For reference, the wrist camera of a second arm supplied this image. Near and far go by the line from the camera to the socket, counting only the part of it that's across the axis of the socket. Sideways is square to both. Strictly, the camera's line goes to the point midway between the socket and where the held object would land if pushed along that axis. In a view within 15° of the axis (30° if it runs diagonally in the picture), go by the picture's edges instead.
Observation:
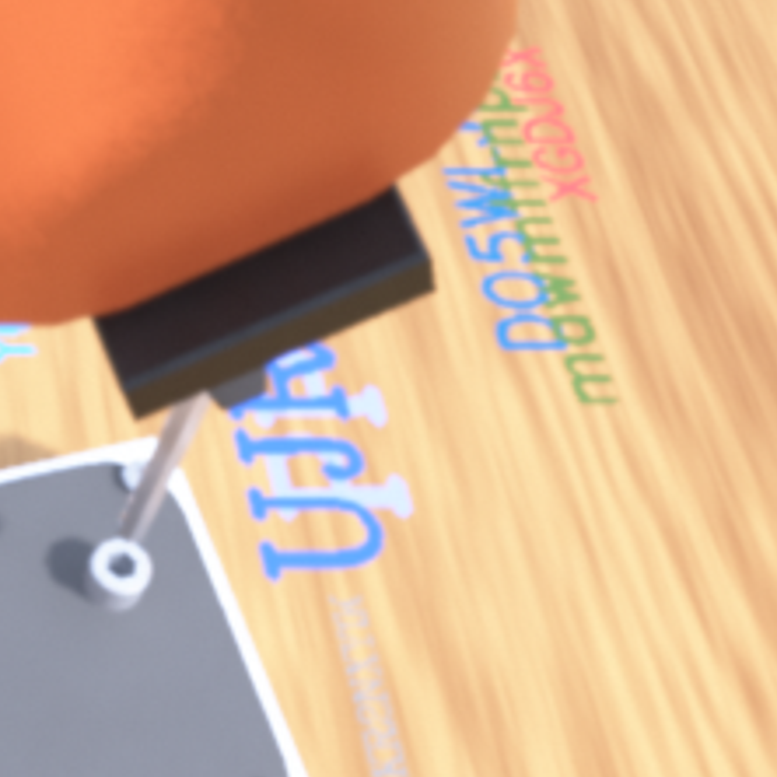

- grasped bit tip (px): [130, 531]
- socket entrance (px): [121, 565]
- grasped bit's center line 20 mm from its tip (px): [161, 465]
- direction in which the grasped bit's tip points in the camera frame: [-0.14, 0.36, 0.92]
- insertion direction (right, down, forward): [-0.16, 0.39, 0.91]
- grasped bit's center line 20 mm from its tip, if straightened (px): [164, 461]
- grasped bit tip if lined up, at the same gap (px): [139, 528]

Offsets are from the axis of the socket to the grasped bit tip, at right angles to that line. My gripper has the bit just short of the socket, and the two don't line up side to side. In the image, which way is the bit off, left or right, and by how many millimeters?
Left, 1.1 mm

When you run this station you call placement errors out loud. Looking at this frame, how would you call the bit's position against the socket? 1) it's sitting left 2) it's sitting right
1

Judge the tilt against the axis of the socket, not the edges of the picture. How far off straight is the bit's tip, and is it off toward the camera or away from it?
2.1°, away from the camera

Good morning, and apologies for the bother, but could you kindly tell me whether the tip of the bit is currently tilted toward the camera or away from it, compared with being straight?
Away

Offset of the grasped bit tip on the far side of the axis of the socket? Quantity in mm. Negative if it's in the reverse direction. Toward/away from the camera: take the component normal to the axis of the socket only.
-1.1

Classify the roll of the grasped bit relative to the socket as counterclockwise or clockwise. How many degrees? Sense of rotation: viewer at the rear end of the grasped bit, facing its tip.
Hard to tell from this view: somewhere between 4.0° clockwise and 27.0° counterclockwise. I'd look again from closer, or from another side.
